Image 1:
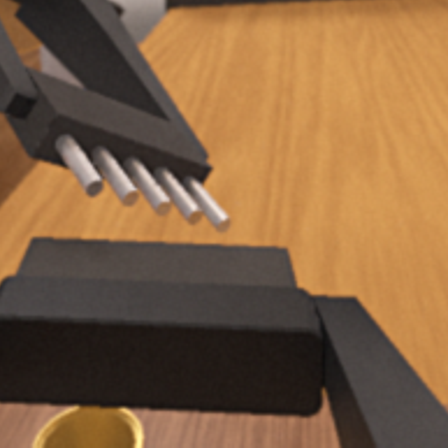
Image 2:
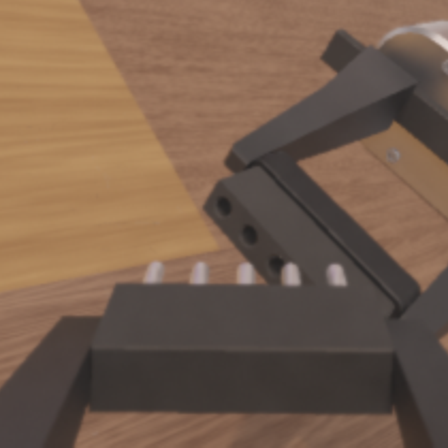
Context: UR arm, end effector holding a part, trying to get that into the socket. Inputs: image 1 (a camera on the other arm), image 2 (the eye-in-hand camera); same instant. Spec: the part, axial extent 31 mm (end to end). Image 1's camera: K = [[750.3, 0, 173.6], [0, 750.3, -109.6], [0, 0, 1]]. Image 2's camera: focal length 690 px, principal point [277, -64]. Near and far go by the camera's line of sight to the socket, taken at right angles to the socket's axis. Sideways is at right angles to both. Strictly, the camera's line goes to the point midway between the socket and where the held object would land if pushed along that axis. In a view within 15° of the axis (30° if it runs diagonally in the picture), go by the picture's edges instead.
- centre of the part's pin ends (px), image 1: [164, 208]
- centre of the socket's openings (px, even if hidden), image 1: [158, 267]
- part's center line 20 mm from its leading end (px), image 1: [113, 142]
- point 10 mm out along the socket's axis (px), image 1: [160, 237]
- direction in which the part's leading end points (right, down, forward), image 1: [0.50, 0.29, -0.82]
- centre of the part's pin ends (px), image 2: [245, 271]
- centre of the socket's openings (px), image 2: [275, 266]
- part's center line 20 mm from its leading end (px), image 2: [243, 336]
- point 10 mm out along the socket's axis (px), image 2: [244, 285]
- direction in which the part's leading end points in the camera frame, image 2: [-0.03, 0.00, 1.00]
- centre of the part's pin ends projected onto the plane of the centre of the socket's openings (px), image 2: [283, 250]
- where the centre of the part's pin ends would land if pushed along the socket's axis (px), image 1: [161, 242]

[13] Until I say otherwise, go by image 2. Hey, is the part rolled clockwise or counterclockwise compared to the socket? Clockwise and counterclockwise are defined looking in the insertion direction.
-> counterclockwise

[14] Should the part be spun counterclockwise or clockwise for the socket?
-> Clockwise

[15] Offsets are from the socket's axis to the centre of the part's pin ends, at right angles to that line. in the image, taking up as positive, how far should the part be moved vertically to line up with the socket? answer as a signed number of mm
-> -2 mm

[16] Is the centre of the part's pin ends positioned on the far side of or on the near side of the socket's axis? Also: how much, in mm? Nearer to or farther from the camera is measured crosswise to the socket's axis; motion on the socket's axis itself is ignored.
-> 4 mm to the near side

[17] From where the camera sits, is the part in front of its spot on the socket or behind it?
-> in front

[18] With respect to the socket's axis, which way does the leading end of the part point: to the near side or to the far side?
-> far side

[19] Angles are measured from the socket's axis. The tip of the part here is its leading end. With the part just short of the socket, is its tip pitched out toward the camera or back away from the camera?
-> Back away from the camera

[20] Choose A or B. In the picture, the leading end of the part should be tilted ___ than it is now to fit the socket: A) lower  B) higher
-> A
